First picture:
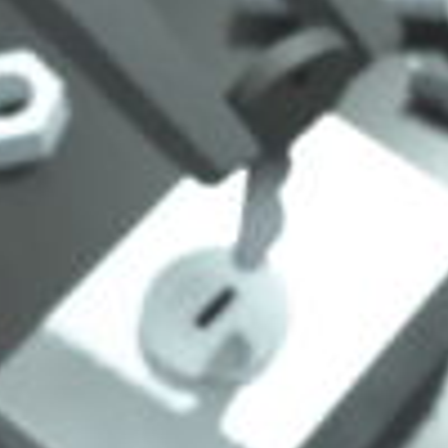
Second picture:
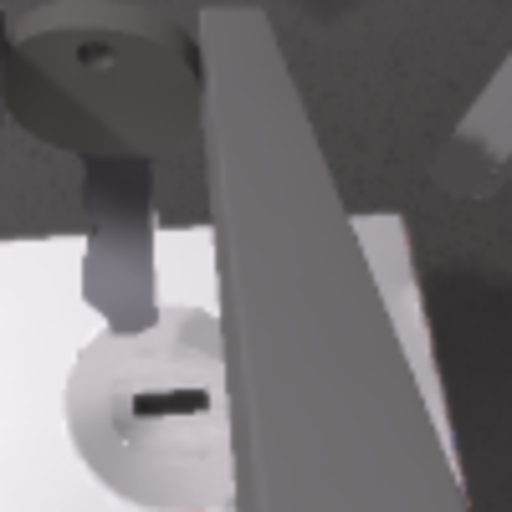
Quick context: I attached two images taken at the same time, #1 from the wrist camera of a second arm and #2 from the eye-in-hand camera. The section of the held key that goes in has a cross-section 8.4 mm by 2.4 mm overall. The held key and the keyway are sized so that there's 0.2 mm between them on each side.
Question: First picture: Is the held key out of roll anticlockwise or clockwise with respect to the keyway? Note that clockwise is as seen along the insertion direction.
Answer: clockwise

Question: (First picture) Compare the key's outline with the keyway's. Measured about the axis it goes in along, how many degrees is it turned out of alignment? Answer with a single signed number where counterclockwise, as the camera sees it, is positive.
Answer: -13 degrees

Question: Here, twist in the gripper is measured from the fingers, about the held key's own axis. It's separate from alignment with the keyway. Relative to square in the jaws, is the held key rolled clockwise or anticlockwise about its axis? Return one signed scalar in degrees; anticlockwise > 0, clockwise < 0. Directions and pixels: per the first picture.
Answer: -7

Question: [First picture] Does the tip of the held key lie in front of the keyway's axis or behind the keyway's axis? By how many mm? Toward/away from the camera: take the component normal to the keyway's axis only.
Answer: 0.6 mm behind

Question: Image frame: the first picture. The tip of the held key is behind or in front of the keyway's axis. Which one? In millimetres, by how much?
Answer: 0.6 mm behind

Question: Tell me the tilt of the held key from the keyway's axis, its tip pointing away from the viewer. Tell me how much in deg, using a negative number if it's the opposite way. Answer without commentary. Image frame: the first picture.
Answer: 2
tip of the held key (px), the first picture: (255, 263)
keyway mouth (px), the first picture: (216, 308)
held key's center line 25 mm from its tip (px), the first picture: (271, 176)
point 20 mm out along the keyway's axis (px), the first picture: (205, 244)
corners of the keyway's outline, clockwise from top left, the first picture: (227, 283), (241, 293), (204, 332), (190, 322)
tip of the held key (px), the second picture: (123, 326)
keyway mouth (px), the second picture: (171, 403)
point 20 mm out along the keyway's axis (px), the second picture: (183, 323)
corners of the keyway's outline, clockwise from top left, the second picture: (132, 393), (207, 387), (211, 412), (134, 418)
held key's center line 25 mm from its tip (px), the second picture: (112, 193)
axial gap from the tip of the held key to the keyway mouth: 11.3 mm
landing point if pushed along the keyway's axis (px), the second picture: (119, 370)
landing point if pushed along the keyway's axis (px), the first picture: (259, 298)

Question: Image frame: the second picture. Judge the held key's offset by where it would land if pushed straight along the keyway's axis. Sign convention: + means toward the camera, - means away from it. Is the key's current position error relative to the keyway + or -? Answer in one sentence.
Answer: The error is -.

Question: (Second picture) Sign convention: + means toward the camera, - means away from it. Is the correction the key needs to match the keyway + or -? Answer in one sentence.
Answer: The correction is +.

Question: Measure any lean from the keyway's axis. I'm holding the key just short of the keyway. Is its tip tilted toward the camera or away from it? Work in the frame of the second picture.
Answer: Toward the camera.

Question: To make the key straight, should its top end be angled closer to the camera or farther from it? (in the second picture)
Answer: It should be angled closer to the camera.
